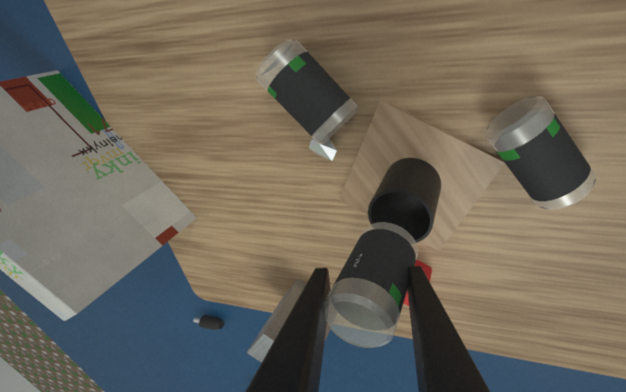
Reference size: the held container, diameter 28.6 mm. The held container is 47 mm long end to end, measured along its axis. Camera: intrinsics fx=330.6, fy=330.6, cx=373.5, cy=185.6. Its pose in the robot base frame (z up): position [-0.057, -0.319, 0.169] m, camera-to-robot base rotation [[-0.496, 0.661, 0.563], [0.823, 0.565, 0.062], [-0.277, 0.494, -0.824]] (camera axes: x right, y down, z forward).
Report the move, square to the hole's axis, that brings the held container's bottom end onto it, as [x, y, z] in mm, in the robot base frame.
[-9.0, -2.6, 0.0]

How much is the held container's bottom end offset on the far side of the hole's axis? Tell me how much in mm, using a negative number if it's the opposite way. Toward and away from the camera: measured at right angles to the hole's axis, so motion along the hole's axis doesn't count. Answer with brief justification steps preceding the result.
Leading end at x=389, y=244, hole at x=399, y=218
Gap along the axis ≈ 10.0 mm
Pushed straight in, it lands at x=394, y=231
Its miss has a component of 14.5 px to the far side
Scale that way ≈ 1.56 px/mm
Offset = 14.5 / 1.56 = 9.3 mm
Answer: 9.3

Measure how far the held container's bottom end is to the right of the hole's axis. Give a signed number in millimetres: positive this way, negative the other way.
-0.2

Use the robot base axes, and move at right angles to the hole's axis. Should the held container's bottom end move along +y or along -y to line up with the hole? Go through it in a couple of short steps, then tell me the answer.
Move right ≈ 0.2 mm, along [-0.29, 0.96, 0.00]
Move to the far side ≈ -9.3 mm, along [0.96, 0.29, 0.00]
y: 0.2 × 0.96 + -9.3 × 0.29 = -2.5 mm
Answer: -y

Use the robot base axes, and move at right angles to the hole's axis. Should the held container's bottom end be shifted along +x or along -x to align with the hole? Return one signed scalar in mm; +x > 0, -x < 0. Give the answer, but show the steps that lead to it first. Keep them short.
Move right ≈ 0.2 mm, along [-0.29, 0.96, 0.00]
Move to the far side ≈ -9.3 mm, along [0.96, 0.29, 0.00]
x: 0.2 × -0.29 + -9.3 × 0.96 = -9.0 mm
Answer: -9.0

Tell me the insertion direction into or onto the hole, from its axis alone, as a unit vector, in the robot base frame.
[0.00, 0.00, -1.00]

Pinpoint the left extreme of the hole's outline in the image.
x=371, y=207

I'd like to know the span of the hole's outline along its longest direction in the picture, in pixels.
61 px

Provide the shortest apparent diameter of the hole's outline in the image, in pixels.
48 px

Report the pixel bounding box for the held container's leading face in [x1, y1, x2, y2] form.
[365, 223, 414, 263]

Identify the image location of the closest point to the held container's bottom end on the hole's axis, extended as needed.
x=395, y=230
